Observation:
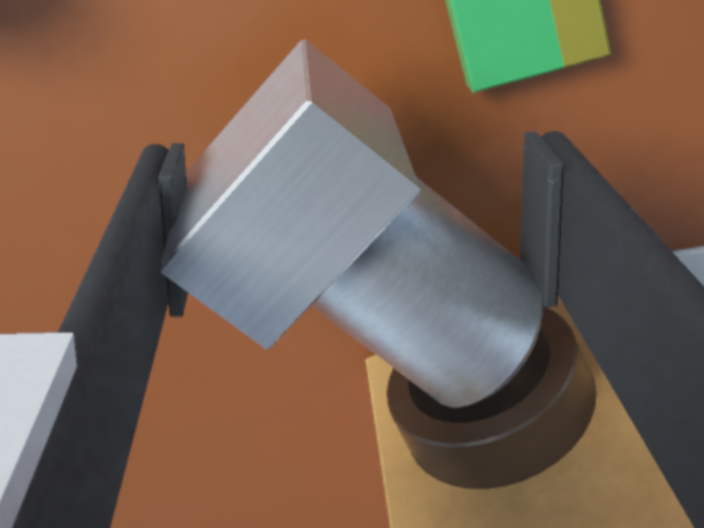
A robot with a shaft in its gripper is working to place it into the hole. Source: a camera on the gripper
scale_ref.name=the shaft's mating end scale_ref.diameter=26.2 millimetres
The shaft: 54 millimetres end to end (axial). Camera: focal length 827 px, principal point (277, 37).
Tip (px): (490, 338)
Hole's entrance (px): (477, 364)
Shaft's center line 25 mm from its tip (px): (376, 250)
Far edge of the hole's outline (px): (458, 323)
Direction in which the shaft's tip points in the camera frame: [0.77, 0.62, 0.16]
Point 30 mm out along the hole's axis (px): (409, 226)
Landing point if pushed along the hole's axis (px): (515, 390)
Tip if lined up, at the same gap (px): (453, 315)
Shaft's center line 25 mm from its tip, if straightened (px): (429, 212)
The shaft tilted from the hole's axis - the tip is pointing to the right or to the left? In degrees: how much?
24° right
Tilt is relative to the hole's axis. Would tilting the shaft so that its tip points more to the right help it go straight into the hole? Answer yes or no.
no
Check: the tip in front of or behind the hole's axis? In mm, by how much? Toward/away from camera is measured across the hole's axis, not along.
10 mm in front
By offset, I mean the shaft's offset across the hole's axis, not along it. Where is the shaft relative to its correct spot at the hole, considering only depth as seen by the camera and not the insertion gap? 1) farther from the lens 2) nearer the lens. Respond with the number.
2
